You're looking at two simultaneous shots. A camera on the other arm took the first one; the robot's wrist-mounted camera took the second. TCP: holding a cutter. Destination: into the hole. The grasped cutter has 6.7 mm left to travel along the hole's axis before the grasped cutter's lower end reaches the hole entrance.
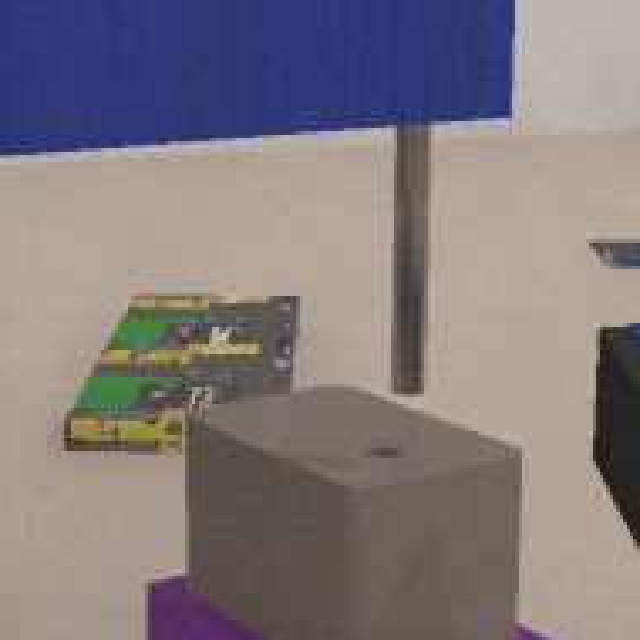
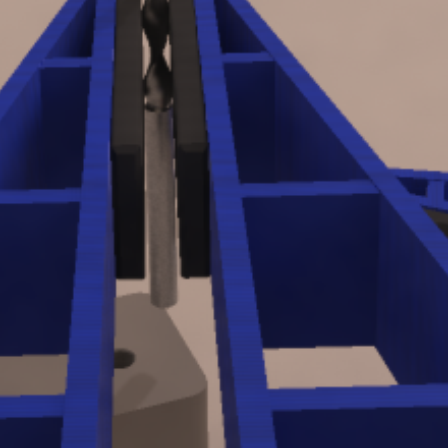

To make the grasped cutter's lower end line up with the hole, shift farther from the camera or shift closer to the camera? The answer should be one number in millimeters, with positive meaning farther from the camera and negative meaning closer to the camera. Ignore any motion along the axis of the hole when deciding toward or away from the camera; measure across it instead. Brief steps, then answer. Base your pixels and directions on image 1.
Image 1: leading end at [408, 392], hole at [382, 451]
Image 2: leading end at [164, 302], hole at [119, 358]
Let g be the gap along the axis, d the offset away from image 1's camera, and s the offset to the right in image 1
s ≈ 2.1 mm
In image 1 it looks 5.1 mm out along the axis: 0.96 g + 0.29 d = 5.1
In image 2 it looks 5.1 mm across the axis (right is positive): -0.92 d + 0.38 s = 5.1
Solving: g = 6.7 mm, d = -4.7 mm
Answer: +4.7
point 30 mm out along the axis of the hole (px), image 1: [388, 114]
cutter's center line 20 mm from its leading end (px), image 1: [413, 159]
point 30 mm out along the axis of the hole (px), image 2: [108, 110]
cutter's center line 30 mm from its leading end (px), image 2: [156, 46]
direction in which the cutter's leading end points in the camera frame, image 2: [0.03, 0.95, 0.32]
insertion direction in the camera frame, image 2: [0.03, 0.95, 0.32]
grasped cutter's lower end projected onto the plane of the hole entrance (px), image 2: [165, 354]
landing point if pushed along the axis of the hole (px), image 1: [406, 468]
